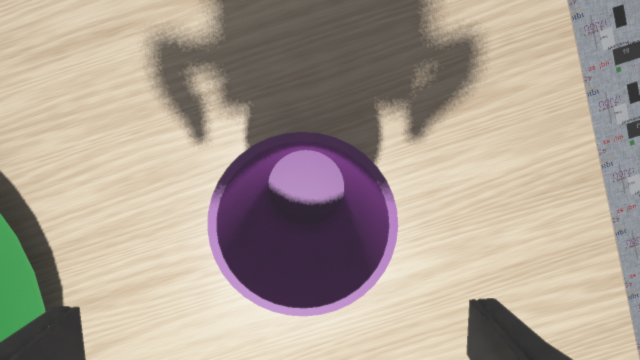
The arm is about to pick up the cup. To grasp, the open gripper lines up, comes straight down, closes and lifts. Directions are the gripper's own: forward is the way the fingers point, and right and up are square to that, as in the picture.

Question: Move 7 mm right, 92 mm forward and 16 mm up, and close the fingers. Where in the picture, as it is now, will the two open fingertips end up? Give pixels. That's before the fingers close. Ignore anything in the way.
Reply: (201, 200) and (411, 197)

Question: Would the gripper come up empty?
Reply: No.

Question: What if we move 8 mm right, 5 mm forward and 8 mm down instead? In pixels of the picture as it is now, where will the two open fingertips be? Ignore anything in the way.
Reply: (125, 350) and (486, 342)

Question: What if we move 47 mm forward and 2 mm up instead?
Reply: (151, 261) and (420, 257)

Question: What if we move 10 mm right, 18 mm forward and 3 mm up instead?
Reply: (149, 292) and (478, 286)

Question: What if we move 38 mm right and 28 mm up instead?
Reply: (223, 230) and (619, 224)

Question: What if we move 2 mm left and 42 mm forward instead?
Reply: (141, 272) and (418, 267)

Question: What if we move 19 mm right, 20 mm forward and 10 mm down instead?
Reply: (182, 328) and (500, 321)
